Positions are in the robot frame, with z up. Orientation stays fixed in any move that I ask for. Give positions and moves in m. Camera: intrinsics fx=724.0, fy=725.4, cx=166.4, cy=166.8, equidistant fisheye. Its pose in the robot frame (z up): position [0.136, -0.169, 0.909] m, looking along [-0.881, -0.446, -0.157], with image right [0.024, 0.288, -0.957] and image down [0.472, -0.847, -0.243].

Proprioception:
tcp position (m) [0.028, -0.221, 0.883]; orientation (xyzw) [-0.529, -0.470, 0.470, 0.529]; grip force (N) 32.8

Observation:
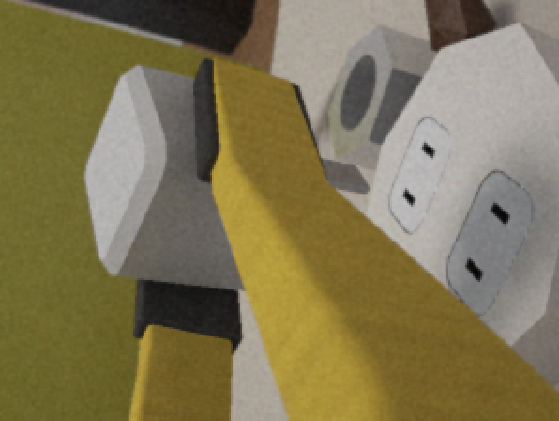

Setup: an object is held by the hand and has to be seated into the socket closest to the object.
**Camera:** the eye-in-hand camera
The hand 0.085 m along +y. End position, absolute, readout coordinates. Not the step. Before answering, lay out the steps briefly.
Now at [0.028, -0.221, 0.883]
Move by [0.000, 0.085, 0.000]
x: 0.028 + 0.000 = 0.028
y: -0.221 + 0.085 = -0.136
z: 0.883 + 0.000 = 0.883
So: [0.028, -0.136, 0.883]
